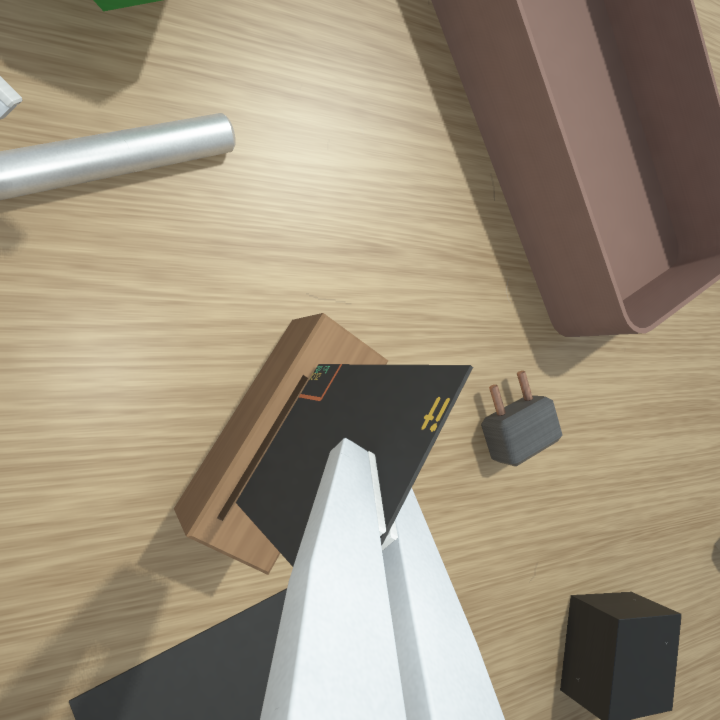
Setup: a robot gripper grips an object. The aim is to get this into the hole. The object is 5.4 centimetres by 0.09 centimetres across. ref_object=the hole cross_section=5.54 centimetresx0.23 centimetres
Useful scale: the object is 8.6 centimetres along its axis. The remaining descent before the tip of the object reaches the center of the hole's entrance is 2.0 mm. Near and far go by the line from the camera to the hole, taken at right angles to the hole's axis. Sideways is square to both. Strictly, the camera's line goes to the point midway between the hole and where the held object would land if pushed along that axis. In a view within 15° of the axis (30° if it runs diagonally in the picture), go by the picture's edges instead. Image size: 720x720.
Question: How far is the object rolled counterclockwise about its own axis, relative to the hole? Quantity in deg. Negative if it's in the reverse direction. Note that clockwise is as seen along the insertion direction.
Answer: 0
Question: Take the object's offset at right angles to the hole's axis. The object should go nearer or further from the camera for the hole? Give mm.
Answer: Nearer, 2.0 mm.
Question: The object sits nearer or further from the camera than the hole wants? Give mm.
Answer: Further, 2.0 mm.
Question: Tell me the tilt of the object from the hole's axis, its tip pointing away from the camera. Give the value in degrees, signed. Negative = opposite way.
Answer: 0
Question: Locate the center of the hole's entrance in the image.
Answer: (264, 445)
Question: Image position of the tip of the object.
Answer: (279, 431)
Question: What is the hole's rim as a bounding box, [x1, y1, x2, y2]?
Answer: [216, 374, 308, 521]
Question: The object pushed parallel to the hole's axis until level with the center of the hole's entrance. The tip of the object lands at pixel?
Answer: (277, 430)
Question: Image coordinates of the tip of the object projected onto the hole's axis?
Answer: (265, 446)
